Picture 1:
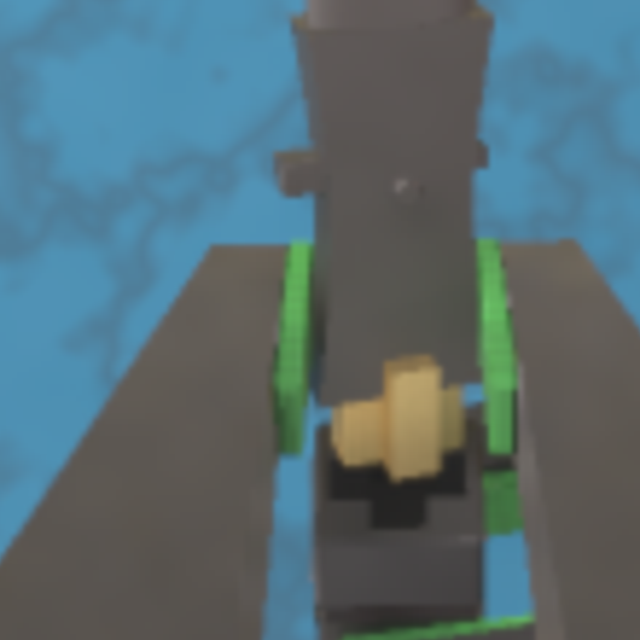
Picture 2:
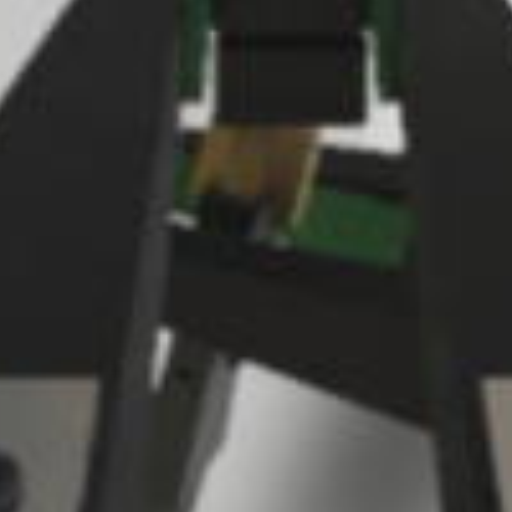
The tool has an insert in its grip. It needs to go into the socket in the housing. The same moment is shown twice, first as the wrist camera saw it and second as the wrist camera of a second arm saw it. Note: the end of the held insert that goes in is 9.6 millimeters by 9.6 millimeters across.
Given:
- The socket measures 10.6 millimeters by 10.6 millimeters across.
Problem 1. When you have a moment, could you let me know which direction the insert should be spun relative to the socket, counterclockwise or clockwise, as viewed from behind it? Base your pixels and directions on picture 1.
Clockwise

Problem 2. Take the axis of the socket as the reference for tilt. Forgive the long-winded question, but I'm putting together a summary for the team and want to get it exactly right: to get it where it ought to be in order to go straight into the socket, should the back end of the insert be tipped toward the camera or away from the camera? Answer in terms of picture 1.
Toward

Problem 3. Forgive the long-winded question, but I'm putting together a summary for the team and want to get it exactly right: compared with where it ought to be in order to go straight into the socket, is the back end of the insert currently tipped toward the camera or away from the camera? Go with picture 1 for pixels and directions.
Away
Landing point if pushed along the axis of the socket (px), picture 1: (397, 459)
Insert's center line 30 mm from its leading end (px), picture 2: (187, 417)
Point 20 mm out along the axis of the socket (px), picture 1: (391, 276)
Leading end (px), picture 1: (397, 446)
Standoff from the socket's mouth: 1 mm
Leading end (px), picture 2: (269, 115)

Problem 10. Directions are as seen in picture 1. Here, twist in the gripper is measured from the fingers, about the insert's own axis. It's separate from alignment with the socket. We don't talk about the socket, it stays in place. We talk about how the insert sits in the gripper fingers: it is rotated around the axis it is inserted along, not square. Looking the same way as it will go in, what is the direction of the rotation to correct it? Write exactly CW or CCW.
CW
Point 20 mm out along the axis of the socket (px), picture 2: (290, 310)
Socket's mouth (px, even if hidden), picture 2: (290, 100)
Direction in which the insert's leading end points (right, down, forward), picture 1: [0.01, 0.94, 0.33]
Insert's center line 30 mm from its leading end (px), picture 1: (392, 81)

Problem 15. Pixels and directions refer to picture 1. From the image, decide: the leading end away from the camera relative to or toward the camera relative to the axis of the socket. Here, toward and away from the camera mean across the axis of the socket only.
Away
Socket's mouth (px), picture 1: (397, 477)
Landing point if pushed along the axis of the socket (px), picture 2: (269, 101)

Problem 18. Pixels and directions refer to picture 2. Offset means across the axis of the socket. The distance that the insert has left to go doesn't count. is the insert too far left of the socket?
yes

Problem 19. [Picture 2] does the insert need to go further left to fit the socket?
no
